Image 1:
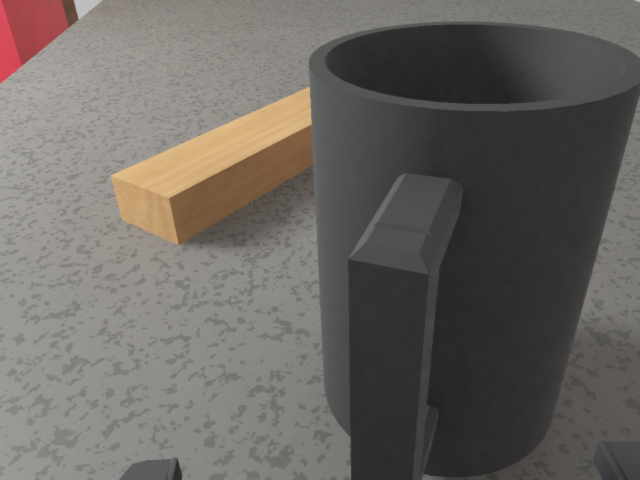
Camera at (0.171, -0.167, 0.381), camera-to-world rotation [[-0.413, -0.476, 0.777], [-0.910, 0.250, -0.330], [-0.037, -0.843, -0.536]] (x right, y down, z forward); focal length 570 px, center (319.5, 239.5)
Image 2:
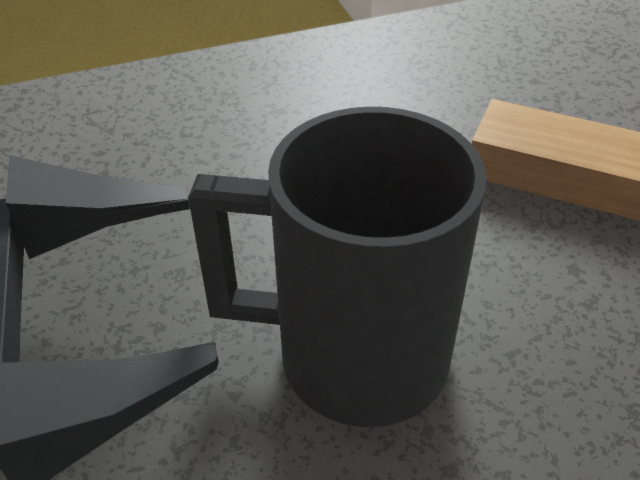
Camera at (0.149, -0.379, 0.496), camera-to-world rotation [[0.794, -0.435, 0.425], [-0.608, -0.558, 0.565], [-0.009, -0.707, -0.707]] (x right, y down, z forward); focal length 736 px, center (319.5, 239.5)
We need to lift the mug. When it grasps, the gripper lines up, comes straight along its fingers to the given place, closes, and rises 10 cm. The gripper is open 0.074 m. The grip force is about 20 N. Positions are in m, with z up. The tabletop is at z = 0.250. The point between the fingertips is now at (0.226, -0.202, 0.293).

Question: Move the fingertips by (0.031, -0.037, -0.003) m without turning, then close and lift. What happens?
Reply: It's held firmly, and lifts cleanly.
